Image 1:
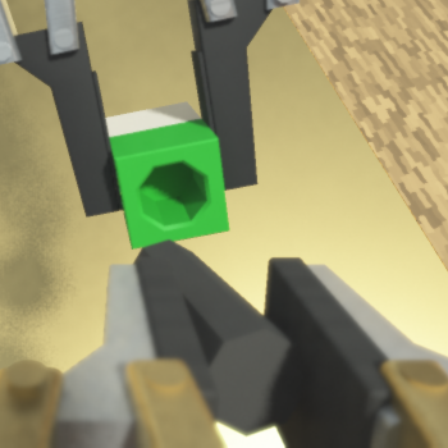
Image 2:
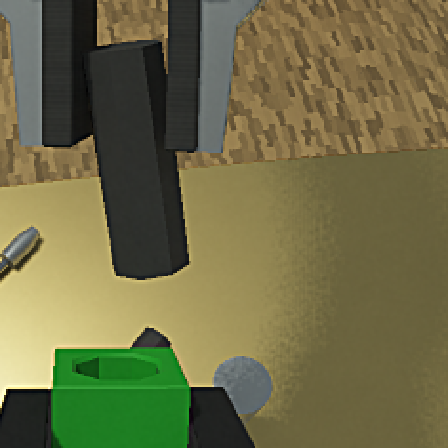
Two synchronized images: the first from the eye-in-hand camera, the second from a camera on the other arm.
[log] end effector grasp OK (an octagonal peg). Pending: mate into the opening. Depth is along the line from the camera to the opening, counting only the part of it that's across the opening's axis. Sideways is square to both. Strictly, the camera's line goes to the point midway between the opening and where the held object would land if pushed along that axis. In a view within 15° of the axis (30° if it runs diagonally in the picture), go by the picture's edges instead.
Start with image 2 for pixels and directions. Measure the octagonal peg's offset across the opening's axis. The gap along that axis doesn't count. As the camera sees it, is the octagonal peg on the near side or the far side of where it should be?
the far side

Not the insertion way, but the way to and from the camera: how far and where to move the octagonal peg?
9.8 mm closer to the camera

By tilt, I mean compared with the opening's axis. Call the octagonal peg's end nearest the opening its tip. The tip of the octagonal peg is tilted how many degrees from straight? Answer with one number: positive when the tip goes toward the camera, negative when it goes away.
-11°

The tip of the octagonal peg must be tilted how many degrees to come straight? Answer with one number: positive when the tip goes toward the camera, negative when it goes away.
+11°
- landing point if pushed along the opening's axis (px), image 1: (151, 235)
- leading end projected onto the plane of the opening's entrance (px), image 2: (148, 351)
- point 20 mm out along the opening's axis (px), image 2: (119, 263)

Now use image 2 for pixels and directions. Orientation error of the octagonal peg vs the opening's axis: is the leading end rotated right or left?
right
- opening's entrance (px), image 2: (117, 365)
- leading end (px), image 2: (150, 264)
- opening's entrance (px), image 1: (173, 196)
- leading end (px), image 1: (163, 274)
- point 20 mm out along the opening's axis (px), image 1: (191, 235)
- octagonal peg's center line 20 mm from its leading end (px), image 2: (137, 168)
